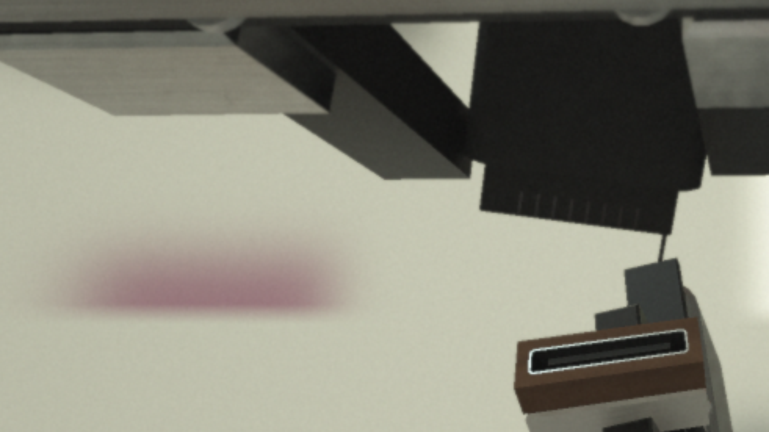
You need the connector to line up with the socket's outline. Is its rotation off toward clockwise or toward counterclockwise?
It's off toward clockwise.

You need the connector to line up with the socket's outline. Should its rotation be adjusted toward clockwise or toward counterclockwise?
It should be adjusted toward counterclockwise.

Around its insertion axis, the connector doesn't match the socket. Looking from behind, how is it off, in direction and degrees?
Clockwise by 2.4°

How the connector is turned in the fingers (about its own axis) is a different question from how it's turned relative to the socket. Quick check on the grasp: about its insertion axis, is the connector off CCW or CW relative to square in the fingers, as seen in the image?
CCW

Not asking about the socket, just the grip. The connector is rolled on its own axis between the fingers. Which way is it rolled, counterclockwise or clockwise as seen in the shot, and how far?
Counterclockwise, 10.0°

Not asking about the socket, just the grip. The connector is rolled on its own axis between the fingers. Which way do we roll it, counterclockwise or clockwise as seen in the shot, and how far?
Clockwise, 10.0°

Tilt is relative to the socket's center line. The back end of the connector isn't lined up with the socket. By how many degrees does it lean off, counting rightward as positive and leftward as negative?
+19.7°

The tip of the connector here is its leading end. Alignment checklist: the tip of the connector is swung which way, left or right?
left

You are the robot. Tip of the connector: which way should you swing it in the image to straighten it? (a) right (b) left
a

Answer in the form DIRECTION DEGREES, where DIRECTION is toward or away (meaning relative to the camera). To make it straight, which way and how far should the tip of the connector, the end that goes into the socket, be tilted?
away 23.5

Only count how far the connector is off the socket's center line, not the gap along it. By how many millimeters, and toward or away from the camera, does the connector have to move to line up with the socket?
4.0 mm away from the camera.

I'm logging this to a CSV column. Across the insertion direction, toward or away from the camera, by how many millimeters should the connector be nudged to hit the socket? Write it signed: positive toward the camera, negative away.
-4.0
